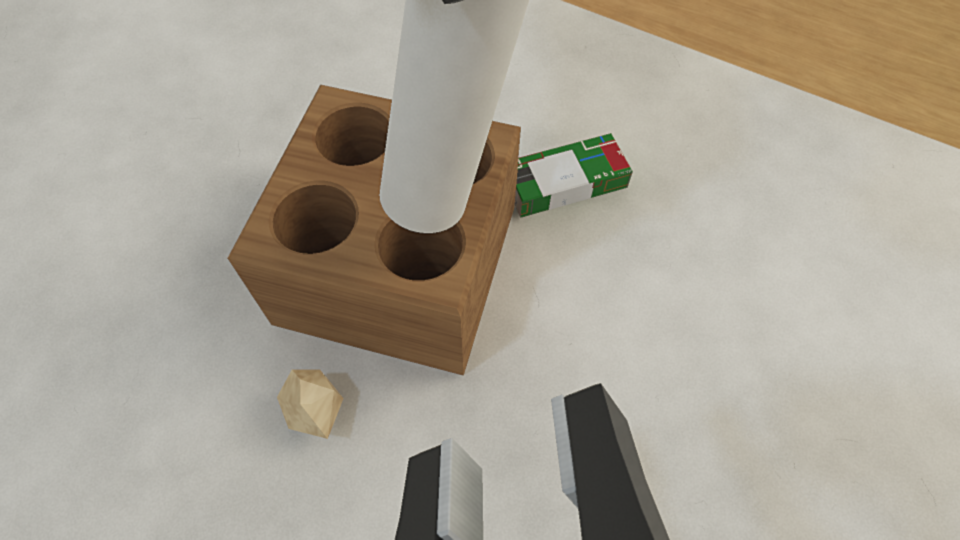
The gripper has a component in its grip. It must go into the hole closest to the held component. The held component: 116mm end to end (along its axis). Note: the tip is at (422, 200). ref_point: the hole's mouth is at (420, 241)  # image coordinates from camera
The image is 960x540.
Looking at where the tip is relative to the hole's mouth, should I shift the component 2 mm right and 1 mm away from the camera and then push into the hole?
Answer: No. That move goes the wrong way. Swing the component's rear end 12° left and 2° toward the camera, pivoting on its tip. Shift the component 2 mm left and 1 mm away from the camera. Then guide it straight in.
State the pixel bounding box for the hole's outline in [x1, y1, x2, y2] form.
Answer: [377, 207, 462, 278]
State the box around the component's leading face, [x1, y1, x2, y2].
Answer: [383, 170, 460, 231]
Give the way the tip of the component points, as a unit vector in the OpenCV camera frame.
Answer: [-0.21, 0.54, 0.82]
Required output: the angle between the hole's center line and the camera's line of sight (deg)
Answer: 32
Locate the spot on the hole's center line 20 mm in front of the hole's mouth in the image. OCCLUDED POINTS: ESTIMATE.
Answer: (415, 207)
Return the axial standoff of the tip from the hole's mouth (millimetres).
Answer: 25
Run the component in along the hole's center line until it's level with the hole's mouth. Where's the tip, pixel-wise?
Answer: (428, 243)
